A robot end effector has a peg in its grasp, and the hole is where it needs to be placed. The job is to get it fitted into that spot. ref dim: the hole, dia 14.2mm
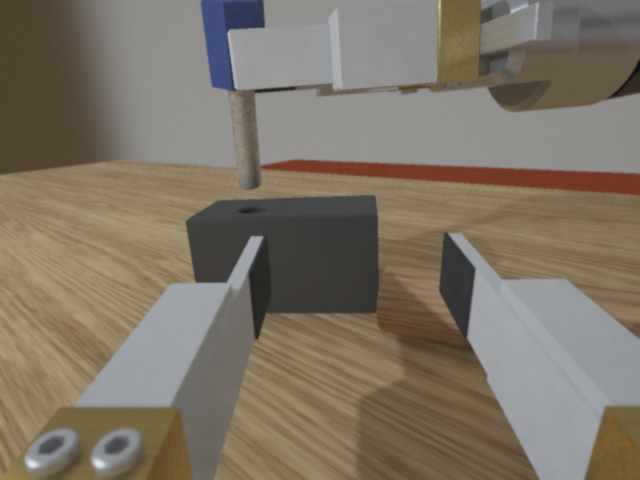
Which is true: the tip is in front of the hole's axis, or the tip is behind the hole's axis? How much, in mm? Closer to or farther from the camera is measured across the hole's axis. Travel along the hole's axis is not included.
Unclear from this view: probably between 0.0 mm and 10.0 mm behind. A closer look or another angle would help.
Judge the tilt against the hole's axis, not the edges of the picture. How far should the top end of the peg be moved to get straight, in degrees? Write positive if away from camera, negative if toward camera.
+16.2°
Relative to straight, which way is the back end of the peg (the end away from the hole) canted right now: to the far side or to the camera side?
Camera side
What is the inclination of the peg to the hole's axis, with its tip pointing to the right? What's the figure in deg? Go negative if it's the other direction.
-0.7
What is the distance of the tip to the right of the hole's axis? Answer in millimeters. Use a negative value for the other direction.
-0.1
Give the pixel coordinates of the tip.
(250, 185)
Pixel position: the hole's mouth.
(253, 209)
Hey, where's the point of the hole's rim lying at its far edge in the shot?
(253, 206)
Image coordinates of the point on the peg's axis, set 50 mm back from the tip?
(240, 81)
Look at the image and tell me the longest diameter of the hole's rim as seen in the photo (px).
28 px
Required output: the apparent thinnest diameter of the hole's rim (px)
6 px
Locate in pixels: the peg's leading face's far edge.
(250, 181)
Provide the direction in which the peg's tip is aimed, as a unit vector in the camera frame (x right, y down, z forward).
[-0.01, 0.84, 0.55]
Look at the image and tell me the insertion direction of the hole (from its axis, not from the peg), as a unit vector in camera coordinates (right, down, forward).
[0.06, 0.95, 0.30]
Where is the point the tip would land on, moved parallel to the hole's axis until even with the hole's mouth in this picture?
(252, 206)
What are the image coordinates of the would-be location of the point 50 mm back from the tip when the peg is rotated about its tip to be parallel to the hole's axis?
(238, 79)
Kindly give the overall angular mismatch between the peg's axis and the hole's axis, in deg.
16.2°
